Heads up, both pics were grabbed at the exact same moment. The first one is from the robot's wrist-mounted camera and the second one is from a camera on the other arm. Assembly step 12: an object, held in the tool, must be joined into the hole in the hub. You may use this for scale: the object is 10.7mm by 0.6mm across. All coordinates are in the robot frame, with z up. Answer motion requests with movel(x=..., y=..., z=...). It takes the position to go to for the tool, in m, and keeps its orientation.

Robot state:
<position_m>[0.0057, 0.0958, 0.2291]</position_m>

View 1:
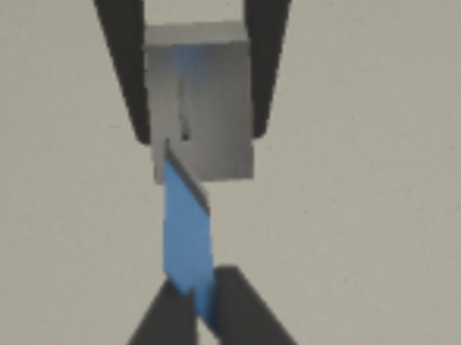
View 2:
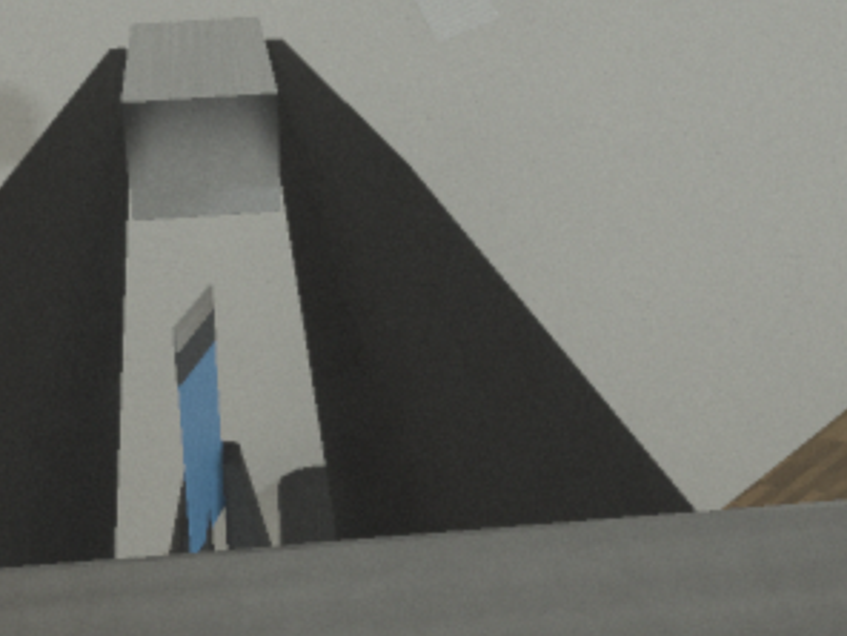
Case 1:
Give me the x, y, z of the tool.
[0.0057, 0.0958, 0.2291]
